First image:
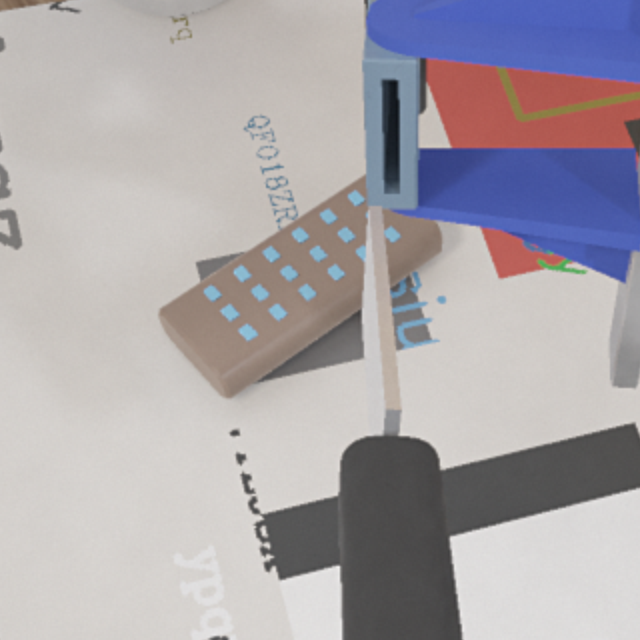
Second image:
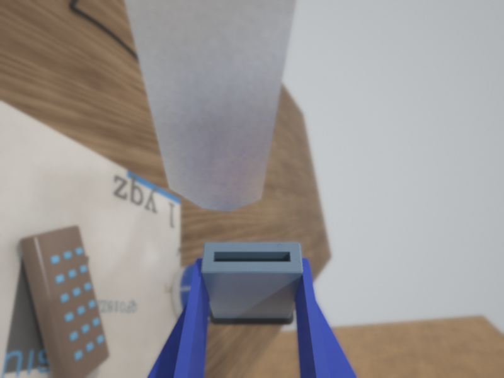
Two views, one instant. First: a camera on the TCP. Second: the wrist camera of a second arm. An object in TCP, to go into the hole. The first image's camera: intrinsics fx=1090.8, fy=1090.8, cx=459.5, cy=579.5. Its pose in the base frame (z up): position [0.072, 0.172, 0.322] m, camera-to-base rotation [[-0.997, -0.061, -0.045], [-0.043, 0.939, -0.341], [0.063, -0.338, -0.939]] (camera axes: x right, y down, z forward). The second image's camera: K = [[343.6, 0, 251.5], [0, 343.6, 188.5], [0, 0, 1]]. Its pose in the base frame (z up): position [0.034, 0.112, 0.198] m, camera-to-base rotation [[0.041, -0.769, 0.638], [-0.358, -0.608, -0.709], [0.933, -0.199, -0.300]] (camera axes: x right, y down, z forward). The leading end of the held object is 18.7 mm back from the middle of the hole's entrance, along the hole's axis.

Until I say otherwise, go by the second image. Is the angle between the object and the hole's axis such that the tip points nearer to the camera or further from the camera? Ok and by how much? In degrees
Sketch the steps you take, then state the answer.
Tip at [216, 208]
30 mm back along its center line: [213, 117]
If it were straight, that would be at [202, 107]
The difference has a component of 10.0 px nearer to the camera
At about 3.87 px/mm, that's 10.0 / 3.87 = 2.6 mm
Its tail end leans asin(2.6 / 30) = 5° that way, so its tip points further from the camera
Answer: further, 5 deg
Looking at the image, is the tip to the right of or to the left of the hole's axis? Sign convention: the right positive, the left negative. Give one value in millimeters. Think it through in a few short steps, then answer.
Tip at [216, 208], hole at [251, 256]
Gap along the axis ≈ 18.7 mm
Pushed straight in, it lands at [222, 245]
Its miss has a component of 29.1 px to the left
Scale that way ≈ 3.59 px/mm
Offset = 29.1 / 3.59 = 8.1 mm
Answer: -8.1
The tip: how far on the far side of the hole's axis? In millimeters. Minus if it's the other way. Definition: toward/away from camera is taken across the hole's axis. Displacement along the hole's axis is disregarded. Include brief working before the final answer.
The second image: tip at [216, 208], hole at [251, 256]
The first image: tip at [369, 239], hole at [391, 139]
Let g be the gap along the axis, d the offset away from the second image's camera, and s the offset to the right in the second image
s ≈ -8.1 mm
In the second image it looks 11.4 mm out along the axis: 0.45 g + 0.89 d + 0.08 s = 11.4
In the first image it looks -2.8 mm across the axis (right is positive): -0.99 d - 0.16 s = -2.8
Solving: g = 18.6 mm, d = 4.1 mm
Answer: +4.1
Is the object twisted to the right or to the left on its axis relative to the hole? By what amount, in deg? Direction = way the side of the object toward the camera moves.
left, 5 deg
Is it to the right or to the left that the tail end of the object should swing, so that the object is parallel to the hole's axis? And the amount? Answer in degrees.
left, 4 deg
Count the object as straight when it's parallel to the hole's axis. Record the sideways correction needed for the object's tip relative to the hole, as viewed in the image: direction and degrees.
Right, 4°
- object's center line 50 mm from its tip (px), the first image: [383, 415]
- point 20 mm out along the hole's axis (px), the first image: [388, 199]
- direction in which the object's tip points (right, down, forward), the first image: [-0.10, -0.71, 0.70]
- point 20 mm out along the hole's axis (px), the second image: [251, 216]
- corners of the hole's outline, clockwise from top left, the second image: [214, 251], [289, 251], [290, 261], [213, 261]
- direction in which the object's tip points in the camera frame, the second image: [-0.07, 0.55, 0.83]
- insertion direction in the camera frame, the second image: [0.00, 0.61, 0.79]
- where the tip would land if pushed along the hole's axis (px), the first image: [373, 183]
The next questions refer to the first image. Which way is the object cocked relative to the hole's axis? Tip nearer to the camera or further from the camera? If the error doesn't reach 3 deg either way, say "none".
further
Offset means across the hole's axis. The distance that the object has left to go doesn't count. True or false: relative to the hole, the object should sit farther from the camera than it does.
False
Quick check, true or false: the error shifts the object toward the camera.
False
